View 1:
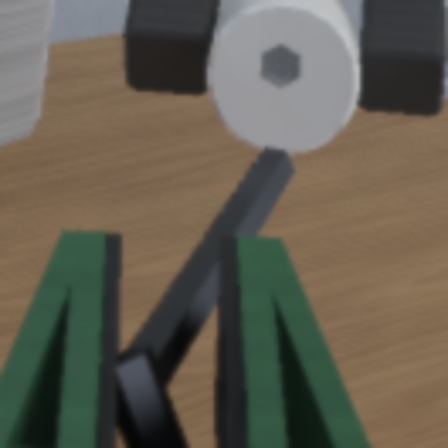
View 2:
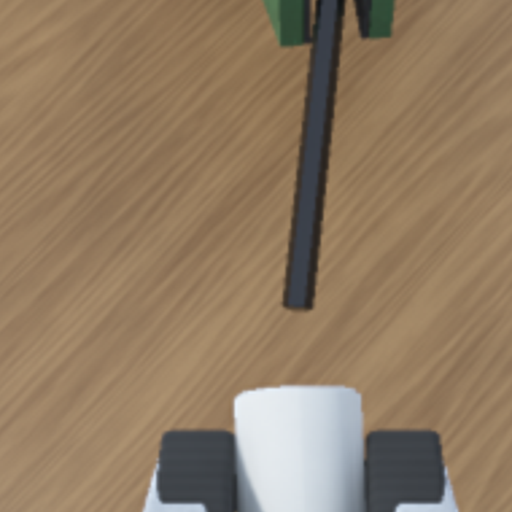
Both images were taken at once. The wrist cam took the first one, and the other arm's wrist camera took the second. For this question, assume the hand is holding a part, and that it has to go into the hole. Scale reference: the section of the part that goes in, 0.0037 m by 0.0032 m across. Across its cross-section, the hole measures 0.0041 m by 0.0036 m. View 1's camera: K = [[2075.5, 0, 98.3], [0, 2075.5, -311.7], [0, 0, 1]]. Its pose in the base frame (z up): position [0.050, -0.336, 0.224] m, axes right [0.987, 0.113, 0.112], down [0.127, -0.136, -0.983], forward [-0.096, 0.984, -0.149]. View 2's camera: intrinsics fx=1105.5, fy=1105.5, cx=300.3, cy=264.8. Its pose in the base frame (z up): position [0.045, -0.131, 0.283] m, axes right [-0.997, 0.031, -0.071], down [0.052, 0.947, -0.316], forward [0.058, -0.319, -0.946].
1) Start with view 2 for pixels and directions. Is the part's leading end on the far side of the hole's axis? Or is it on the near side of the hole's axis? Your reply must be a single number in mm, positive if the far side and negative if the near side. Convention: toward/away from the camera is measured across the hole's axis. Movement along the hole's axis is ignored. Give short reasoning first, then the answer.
View 2: tip at (297,309), hole at (300,392)
View 1: tip at (274,166), hole at (280,66)
Let g be the gap along the axis, d the offset away from view 2's camera, and s the offset to the right in view 2
s ≈ 0.0 mm
In view 2 it looks 9.6 mm out along the axis: 0.99 g - 0.11 d = 9.6
In view 1 it looks 8.4 mm out along the axis: 0.22 g + 0.98 d = 8.4
Solving: g = 10.4 mm, d = 6.2 mm
So: +6.2
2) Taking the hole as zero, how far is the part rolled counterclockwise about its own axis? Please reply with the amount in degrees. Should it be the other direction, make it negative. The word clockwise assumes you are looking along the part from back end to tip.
+23
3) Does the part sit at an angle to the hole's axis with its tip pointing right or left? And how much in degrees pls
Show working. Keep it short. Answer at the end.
Tip at (297,309)
30 mm back along its center line: (323,68)
If it were straight, that would be at (288,66)
The difference has a component of 35.2 px right
At about 8.21 px/mm, that's 35.2 / 8.21 = 4.3 mm
Its back end leans asin(4.3 / 30) = 8° that way, so its tip points left
So: left, 8°
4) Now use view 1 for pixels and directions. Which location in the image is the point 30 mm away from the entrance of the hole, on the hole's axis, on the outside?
(274,153)
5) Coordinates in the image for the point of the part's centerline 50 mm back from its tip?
(143,372)
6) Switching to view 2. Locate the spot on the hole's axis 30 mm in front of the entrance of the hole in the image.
(290,129)
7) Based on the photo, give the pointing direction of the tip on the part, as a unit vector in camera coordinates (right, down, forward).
[-0.11, 0.97, -0.22]
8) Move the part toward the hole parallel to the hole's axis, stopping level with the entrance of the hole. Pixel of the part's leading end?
(300,398)
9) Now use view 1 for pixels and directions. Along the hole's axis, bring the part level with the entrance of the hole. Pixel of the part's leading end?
(276,135)
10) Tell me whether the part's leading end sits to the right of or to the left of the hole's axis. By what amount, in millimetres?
left, 0.4 mm
